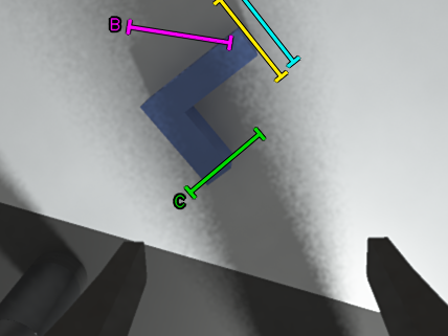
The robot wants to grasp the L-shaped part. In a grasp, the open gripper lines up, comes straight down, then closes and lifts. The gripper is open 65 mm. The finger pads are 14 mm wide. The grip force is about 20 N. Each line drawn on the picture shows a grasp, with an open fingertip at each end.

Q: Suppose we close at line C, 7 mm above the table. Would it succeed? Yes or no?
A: Yes
